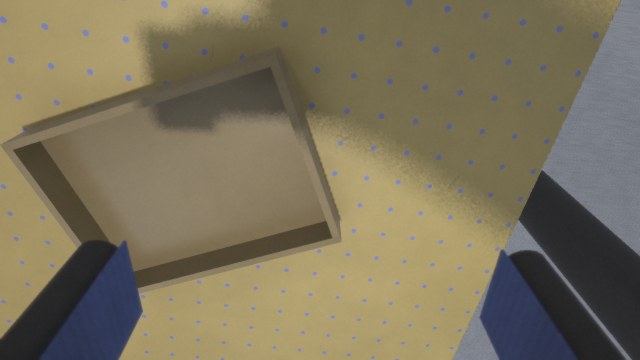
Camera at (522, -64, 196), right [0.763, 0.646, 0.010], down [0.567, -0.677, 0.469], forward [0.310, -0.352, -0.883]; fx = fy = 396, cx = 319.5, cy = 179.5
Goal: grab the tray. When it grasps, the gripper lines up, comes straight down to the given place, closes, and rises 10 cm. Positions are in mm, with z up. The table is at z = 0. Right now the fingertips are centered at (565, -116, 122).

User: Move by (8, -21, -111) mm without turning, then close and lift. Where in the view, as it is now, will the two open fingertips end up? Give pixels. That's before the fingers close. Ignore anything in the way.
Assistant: (216, 160) and (384, 165)

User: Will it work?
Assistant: Yes.
